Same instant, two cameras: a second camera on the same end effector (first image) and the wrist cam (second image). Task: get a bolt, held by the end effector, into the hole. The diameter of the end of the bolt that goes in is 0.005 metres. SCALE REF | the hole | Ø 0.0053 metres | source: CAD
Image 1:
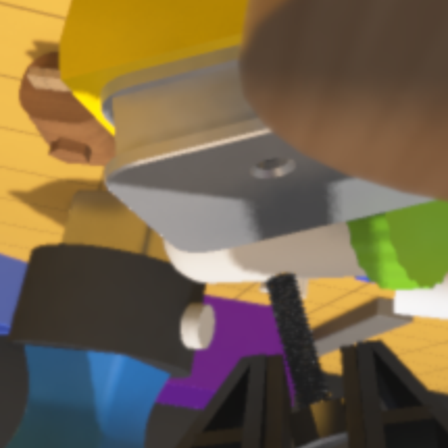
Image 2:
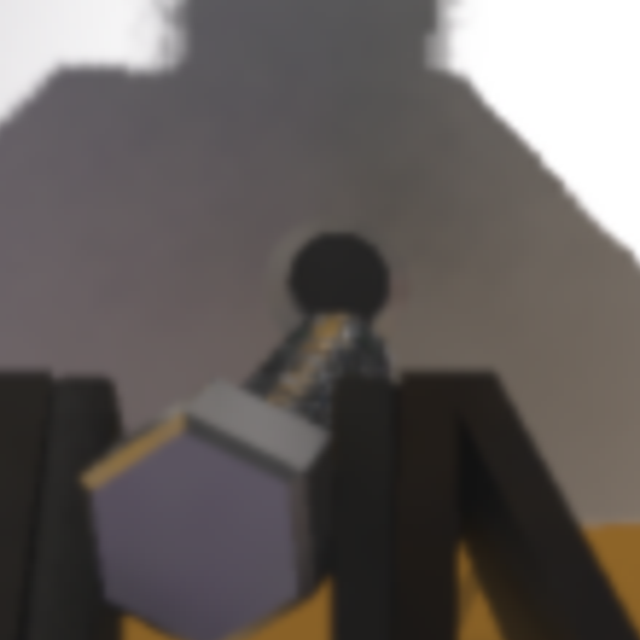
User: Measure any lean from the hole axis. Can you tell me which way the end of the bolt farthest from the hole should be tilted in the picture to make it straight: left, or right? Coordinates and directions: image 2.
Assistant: Right
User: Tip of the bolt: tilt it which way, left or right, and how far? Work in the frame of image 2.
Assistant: 6° to the left
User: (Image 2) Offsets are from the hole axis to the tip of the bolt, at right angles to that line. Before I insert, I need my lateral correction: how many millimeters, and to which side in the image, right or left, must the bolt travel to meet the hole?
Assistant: 1.9 mm, left
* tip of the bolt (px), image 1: x=279, y=277
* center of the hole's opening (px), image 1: x=273, y=168
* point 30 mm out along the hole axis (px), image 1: x=307, y=365
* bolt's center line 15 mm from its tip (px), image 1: x=308, y=380
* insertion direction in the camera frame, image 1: [-0.17, -0.84, 0.52]
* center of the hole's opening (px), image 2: x=336, y=287
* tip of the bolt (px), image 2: x=338, y=366
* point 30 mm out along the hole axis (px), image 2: x=254, y=470
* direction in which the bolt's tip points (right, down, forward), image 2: [0.18, -0.27, 0.95]
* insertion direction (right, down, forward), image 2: [0.07, -0.28, 0.96]
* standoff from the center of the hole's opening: 17.0 mm
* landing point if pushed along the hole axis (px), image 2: x=373, y=276
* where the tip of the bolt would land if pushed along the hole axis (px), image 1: x=262, y=172
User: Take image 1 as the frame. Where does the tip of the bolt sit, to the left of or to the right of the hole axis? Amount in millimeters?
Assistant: left, 1.8 mm
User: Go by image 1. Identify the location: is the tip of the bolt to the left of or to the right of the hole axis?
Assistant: left
